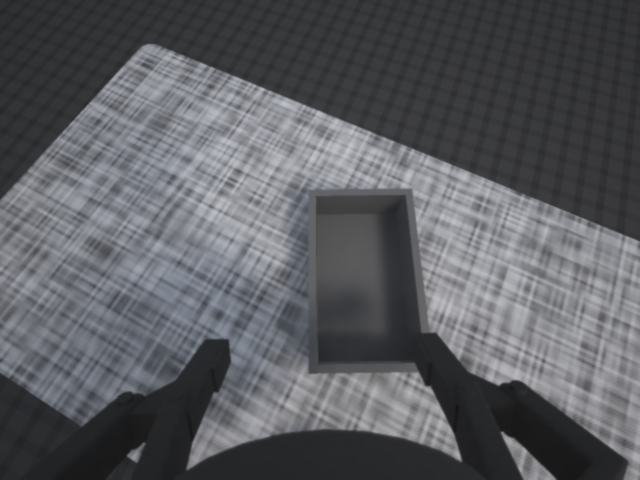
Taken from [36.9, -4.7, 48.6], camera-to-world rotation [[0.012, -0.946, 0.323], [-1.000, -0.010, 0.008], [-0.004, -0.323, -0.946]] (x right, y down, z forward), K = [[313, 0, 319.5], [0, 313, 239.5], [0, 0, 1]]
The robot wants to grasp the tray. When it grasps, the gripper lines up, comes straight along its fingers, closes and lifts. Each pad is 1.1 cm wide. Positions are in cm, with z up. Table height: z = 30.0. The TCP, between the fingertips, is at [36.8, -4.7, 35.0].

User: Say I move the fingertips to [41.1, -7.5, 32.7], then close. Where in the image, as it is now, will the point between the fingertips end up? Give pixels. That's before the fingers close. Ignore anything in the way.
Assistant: [375, 263]

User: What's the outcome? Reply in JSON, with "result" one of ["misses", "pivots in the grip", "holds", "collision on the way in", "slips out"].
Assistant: {"result": "holds"}

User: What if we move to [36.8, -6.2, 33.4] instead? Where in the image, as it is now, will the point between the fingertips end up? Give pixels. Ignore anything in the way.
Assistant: [353, 347]

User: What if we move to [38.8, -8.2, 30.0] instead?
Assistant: [381, 311]

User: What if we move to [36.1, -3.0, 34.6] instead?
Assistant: [279, 365]
